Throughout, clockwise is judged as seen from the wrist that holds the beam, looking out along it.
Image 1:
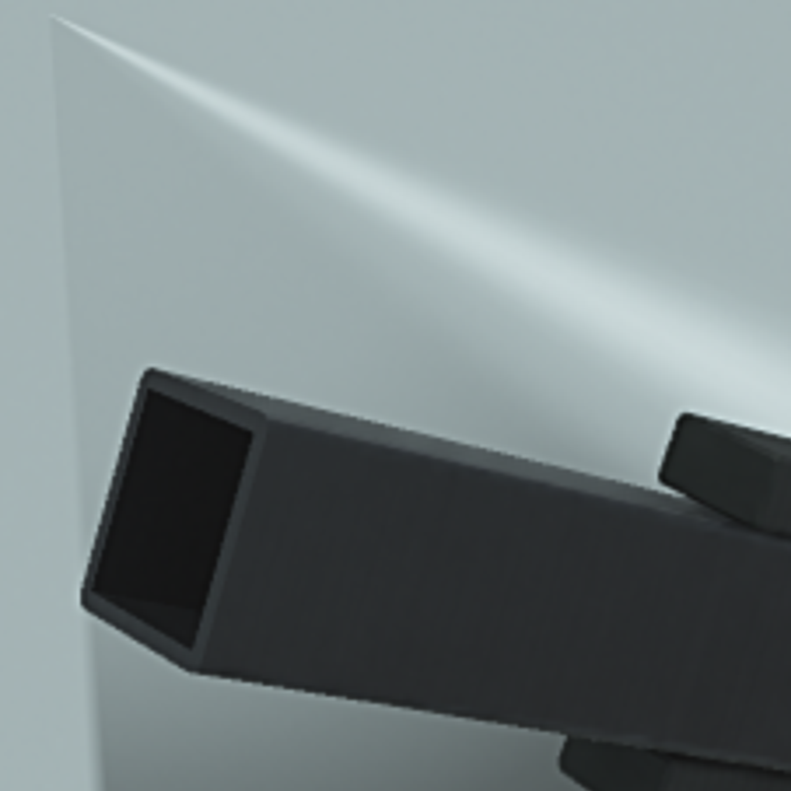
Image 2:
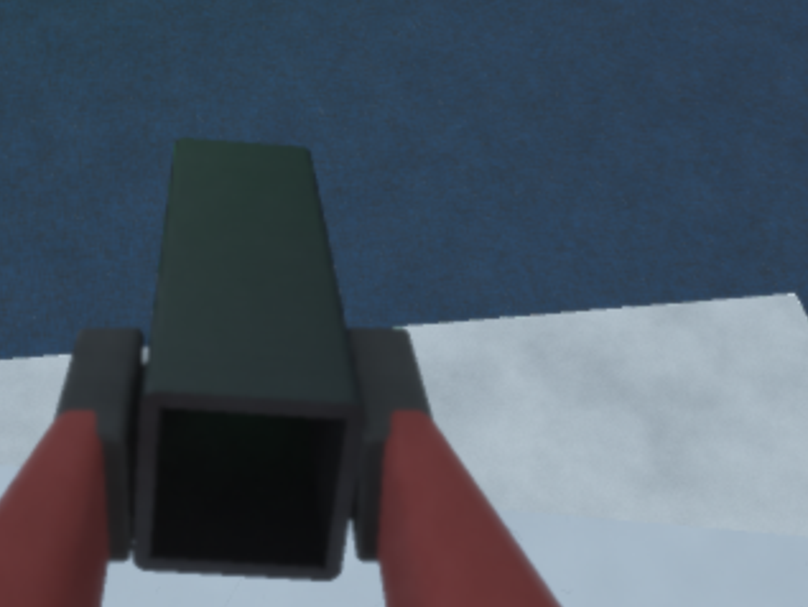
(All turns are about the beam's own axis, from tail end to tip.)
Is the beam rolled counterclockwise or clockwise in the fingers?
Clockwise

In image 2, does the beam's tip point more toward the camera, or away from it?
Away
